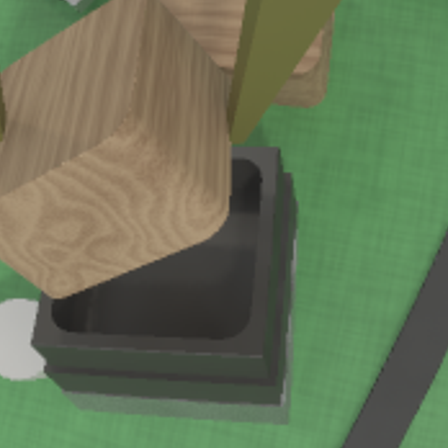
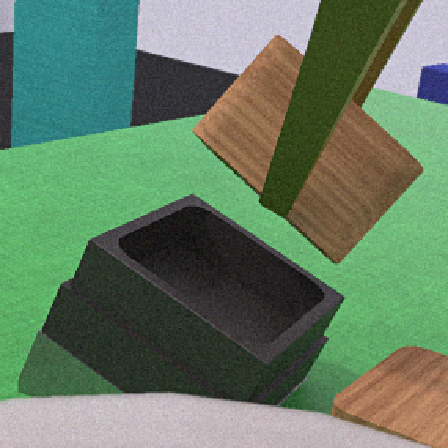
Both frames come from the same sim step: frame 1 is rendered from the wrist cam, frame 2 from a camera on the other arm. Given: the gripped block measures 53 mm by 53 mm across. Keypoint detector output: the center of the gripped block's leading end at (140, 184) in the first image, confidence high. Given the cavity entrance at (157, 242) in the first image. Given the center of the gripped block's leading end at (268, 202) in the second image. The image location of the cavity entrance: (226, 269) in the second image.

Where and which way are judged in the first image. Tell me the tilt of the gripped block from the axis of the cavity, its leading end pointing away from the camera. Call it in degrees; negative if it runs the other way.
-21
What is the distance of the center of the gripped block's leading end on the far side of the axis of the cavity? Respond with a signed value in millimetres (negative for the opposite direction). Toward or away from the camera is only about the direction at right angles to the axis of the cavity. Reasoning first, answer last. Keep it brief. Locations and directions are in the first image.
The first image: leading end at (140, 184), cavity at (157, 242)
The second image: leading end at (268, 202), cavity at (226, 269)
Let g be the gap along the axis, d the offset away from the first image's camera, and s the offset to the right in the first image
s ≈ 2.3 mm
In the first image it looks 14.5 mm out along the axis: 0.51 g + 0.86 d - 0.01 s = 14.5
In the second image it looks 22.5 mm out along the axis: 0.89 g + 0.11 d - 0.44 s = 22.5
Solving: g = 26.3 mm, d = 1.3 mm
=> 1.3
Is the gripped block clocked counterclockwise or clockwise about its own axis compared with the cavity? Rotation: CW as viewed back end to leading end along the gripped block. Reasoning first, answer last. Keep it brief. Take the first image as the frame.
Across its leading end, its midline runs from (60, 222) to (231, 141)
Matched to the cavity, that would run from (63, 211) to (230, 153)
So it's rolled about 8° counterclockwise
=> Counterclockwise
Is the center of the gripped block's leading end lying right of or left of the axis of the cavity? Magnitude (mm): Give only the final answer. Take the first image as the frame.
Right, 2.3 mm
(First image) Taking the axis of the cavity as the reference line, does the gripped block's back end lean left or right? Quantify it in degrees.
Left, 18°
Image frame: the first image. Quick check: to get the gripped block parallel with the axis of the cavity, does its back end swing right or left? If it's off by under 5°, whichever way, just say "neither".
Right
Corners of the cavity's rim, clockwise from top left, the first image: (80, 160), (263, 157), (248, 340), (46, 331)
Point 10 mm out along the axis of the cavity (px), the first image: (149, 224)
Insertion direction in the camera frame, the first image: [0.29, 0.43, 0.86]
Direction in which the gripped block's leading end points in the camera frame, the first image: [0.65, 0.52, 0.56]
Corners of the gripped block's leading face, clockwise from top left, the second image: (188, 127), (339, 264), (334, 264), (209, 150)
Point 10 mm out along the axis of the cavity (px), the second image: (240, 242)
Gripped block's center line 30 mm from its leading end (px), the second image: (339, 122)
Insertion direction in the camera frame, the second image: [-0.41, 0.76, 0.51]
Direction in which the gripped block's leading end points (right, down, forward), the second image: [-0.67, 0.74, 0.10]
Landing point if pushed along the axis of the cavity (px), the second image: (230, 274)
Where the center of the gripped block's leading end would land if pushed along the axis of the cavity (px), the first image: (163, 235)
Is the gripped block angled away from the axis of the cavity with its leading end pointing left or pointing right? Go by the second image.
Left
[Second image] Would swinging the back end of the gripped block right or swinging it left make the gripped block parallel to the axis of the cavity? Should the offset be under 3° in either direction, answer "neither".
Left
